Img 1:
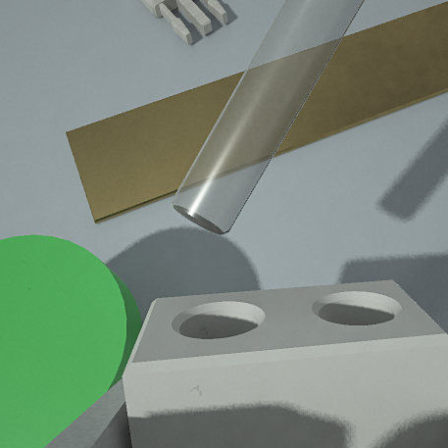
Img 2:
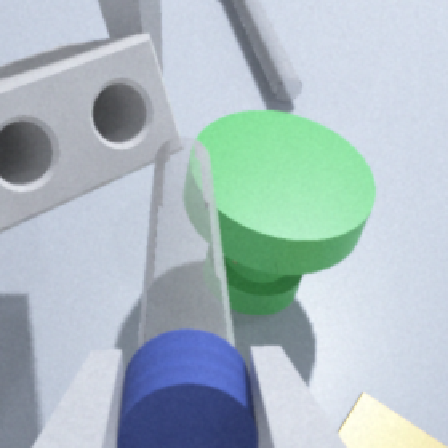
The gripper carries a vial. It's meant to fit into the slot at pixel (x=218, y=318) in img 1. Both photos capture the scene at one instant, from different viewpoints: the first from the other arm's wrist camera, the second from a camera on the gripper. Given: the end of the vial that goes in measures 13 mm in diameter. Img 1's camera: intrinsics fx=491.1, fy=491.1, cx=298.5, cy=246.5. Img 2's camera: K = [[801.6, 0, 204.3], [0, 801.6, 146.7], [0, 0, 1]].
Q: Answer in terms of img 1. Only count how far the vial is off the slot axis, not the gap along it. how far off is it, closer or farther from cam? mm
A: farther, 13 mm
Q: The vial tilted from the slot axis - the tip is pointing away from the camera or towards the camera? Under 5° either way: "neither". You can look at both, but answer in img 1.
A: neither
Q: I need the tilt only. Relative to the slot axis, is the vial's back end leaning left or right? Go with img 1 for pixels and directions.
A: Right
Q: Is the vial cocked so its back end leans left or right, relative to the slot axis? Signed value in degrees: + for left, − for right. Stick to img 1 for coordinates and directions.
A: -34
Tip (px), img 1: (198, 219)
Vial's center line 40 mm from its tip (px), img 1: (300, 43)
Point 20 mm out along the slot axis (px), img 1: (210, 214)
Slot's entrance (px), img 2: (122, 113)
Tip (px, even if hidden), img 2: (182, 162)
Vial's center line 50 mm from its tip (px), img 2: (184, 249)
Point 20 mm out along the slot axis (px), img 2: (163, 115)
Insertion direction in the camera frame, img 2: [-0.55, -0.05, 0.83]
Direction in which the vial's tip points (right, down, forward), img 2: [-0.03, -0.28, 0.96]
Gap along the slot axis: 16 mm
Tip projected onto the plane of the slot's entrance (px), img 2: (147, 157)
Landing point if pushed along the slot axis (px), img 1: (205, 296)
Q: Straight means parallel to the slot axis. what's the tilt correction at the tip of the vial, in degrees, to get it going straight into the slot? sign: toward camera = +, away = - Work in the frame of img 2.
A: +30°
